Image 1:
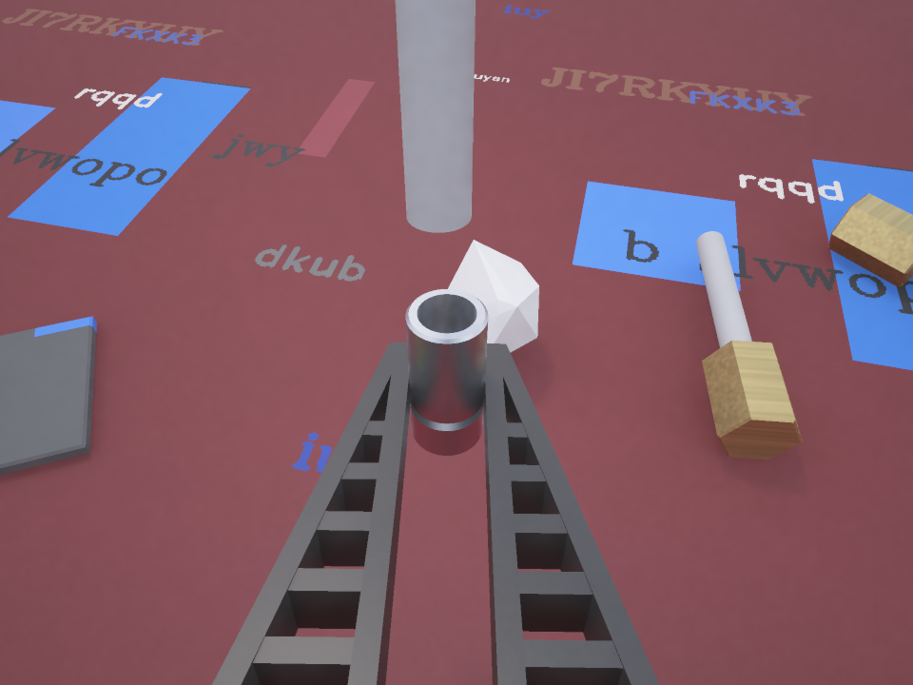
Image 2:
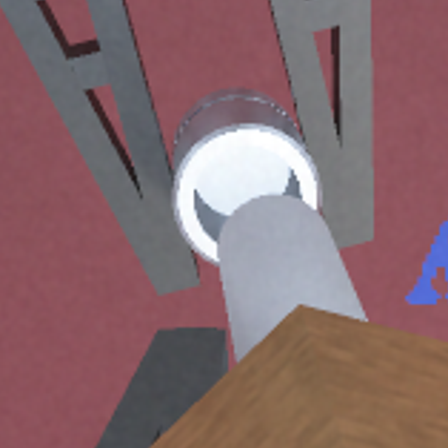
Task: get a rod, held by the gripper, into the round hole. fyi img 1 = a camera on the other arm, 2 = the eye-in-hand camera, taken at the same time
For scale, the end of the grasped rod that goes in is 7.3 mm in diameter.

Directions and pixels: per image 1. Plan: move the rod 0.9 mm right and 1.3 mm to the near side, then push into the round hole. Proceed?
No. Swing the rod's back end 3° to the near side, pivoting on its leading end. Then make that move, and slide it straight in.
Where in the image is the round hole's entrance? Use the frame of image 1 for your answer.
(447, 313)
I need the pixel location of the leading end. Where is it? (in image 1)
(439, 215)
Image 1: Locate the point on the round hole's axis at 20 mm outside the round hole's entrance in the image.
(446, 168)
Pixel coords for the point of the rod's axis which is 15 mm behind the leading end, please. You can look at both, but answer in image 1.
(436, 80)
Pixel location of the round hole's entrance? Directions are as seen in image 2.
(247, 199)
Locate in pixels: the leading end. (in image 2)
(274, 250)
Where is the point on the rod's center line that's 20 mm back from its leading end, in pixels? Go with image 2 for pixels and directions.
(301, 339)
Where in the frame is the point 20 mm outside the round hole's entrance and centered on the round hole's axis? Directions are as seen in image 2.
(260, 255)
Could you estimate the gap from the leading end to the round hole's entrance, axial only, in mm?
13.4
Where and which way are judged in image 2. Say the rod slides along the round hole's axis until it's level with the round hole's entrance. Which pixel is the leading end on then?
(265, 213)
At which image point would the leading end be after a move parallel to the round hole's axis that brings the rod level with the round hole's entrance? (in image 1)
(440, 306)
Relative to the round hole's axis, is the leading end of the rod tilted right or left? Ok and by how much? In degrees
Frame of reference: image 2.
1° left
